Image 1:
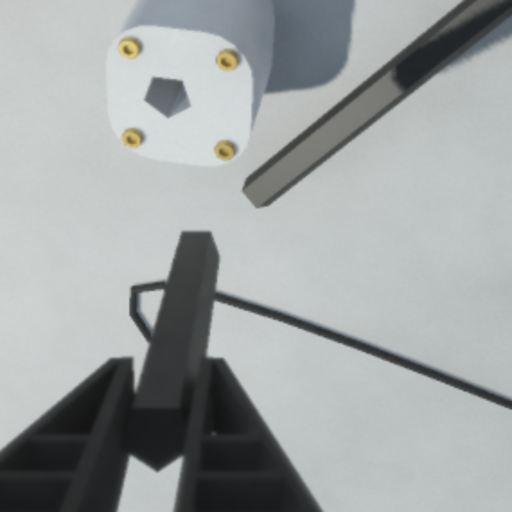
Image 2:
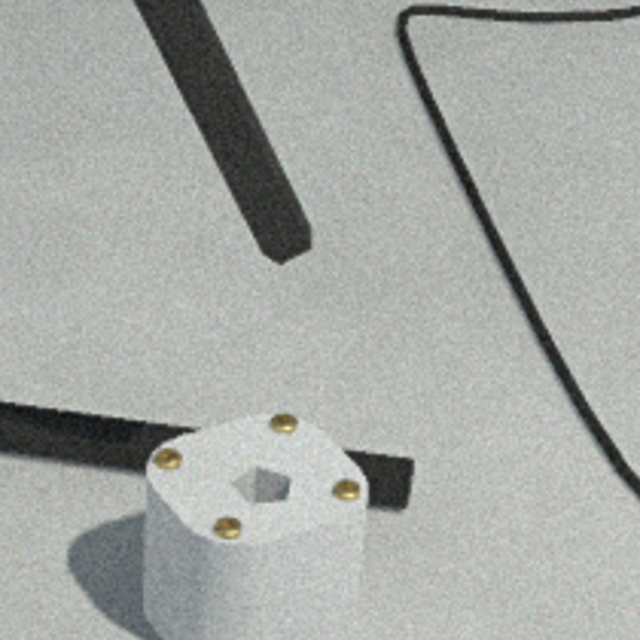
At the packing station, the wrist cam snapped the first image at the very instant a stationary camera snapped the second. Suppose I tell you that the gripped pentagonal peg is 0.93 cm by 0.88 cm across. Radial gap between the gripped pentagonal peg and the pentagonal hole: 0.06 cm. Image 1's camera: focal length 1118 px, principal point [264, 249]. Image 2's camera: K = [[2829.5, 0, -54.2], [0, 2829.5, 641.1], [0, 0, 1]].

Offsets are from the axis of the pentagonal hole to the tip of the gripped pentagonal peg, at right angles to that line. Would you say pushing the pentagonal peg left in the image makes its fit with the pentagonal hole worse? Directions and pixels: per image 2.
No
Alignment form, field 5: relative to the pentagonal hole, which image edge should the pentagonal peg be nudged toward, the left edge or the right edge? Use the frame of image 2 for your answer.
Left edge
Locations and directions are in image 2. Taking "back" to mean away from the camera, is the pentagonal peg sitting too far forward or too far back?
too far back
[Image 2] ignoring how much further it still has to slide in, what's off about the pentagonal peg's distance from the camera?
it's too far
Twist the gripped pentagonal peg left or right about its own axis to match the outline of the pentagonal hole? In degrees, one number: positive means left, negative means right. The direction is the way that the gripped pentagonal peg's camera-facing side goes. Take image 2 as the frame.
5
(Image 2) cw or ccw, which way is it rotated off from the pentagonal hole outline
ccw
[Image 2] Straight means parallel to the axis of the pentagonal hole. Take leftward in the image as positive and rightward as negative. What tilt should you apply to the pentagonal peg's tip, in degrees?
24°
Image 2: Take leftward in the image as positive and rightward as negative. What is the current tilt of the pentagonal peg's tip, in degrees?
-24°
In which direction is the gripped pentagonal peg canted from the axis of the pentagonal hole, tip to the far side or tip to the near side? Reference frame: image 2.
Far side
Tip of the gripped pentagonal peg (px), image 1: [196, 249]
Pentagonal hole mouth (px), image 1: [167, 96]
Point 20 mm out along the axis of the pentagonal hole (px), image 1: [144, 147]
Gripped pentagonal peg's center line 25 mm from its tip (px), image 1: [188, 288]
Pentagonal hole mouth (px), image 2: [262, 486]
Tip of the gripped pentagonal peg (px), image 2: [289, 245]
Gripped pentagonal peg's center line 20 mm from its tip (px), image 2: [243, 153]
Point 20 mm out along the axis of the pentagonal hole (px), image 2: [268, 389]
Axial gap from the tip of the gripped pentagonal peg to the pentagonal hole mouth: 36.4 mm
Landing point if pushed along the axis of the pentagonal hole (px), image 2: [277, 423]
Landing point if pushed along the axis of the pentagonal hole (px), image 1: [231, 147]
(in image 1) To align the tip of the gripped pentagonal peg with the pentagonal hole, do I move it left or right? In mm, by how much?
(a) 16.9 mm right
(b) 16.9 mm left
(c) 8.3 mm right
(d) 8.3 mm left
b
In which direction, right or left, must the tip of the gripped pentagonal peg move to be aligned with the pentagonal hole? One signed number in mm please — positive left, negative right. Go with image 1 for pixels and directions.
16.9
